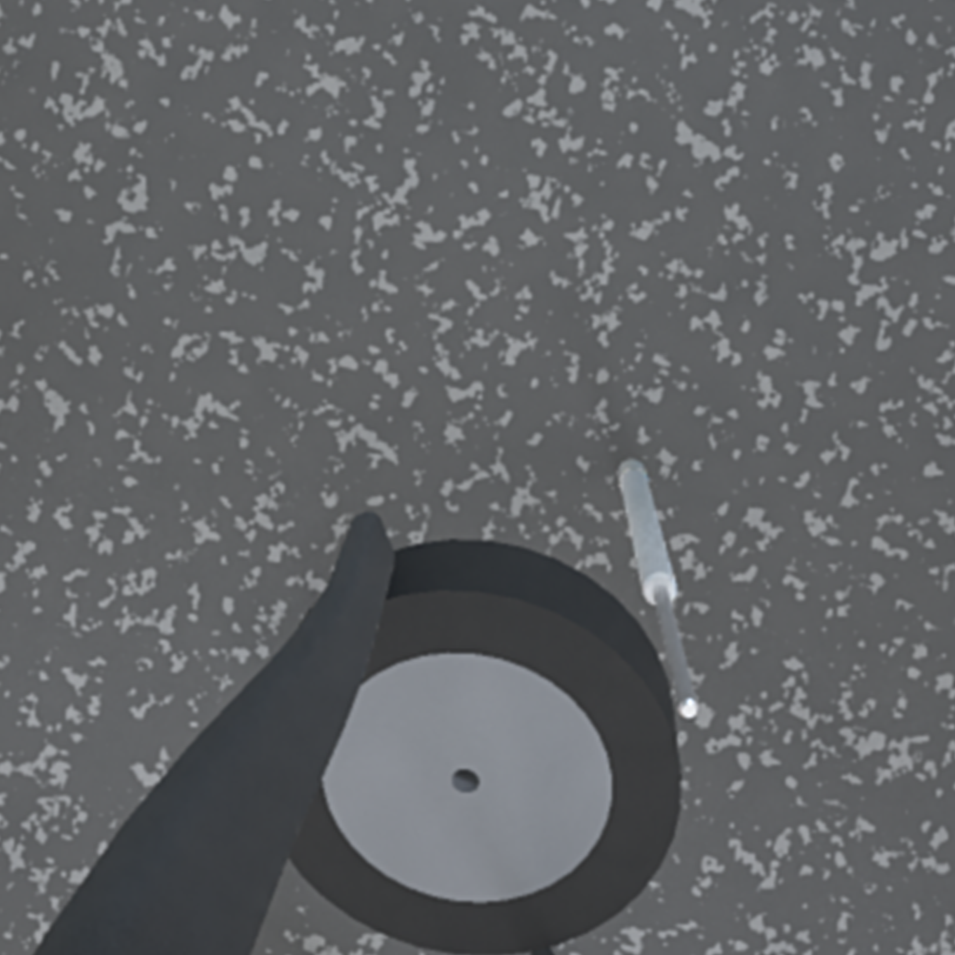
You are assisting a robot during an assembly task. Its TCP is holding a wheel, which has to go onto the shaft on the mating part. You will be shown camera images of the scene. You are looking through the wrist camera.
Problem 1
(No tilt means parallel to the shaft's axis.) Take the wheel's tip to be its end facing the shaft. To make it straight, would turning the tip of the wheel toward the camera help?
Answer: No

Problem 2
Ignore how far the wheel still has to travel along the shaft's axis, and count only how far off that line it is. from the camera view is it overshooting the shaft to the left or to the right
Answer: to the left

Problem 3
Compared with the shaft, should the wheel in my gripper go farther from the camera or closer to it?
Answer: It should go farther from the camera.

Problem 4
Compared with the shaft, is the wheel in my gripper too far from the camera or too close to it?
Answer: It's too close to the camera.

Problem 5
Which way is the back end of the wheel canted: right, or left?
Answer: It's canted left.

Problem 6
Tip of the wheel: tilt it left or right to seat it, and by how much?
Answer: Left by 4°

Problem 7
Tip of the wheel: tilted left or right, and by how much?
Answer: Right by 4°
